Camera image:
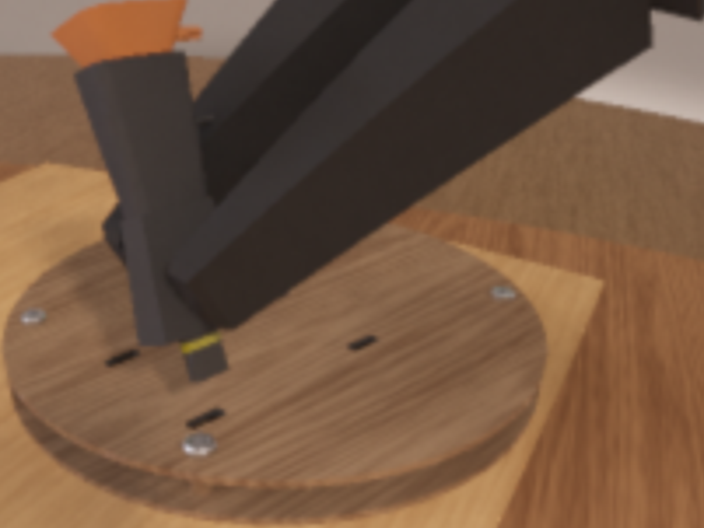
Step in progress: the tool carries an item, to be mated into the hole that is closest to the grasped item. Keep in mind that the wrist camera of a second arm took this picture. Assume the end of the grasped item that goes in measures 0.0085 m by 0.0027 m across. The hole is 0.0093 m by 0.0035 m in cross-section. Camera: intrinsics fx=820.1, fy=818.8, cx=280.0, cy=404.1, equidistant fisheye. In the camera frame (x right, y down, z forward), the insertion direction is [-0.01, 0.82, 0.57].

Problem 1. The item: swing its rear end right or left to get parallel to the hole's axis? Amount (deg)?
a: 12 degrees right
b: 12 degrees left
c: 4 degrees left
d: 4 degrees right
a
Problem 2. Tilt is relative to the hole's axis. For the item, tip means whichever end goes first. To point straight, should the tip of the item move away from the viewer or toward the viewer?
away
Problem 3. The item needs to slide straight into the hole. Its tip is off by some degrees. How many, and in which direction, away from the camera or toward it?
20 degrees, toward the camera.
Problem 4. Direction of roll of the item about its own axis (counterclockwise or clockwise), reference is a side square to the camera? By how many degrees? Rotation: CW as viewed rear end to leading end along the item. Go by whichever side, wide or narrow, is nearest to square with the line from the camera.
Hard to tell from this view: somewhere between 12 degrees counterclockwise and 47 degrees counterclockwise. I'd look again from closer, or from another side.
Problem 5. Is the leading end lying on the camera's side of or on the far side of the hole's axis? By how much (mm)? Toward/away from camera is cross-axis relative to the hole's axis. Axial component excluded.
Camera's side, 3.7 mm
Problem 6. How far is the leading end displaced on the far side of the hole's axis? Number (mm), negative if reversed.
-3.7
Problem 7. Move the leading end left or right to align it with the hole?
Left
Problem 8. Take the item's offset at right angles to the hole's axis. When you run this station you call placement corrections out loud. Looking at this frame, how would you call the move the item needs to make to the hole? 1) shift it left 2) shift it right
1
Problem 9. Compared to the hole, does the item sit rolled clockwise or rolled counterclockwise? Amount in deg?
Hard to tell from this view: probably between 26 degrees clockwise and 9 degrees counterclockwise. I'd look again from closer, or from another side.
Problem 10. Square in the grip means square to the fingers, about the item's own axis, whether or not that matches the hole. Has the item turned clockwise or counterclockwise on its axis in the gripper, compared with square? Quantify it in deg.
Hard to tell from this view: probably between 10 degrees clockwise and 24 degrees counterclockwise. I'd look again from closer, or from another side.
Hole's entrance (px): (205, 418)
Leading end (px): (210, 376)
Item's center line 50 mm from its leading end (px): (145, 123)
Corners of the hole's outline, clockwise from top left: (182, 423), (218, 406), (228, 413), (192, 431)
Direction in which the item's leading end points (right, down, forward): [0.23, 0.94, 0.27]
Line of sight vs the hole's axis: 55 degrees
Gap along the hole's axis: 12.5 mm
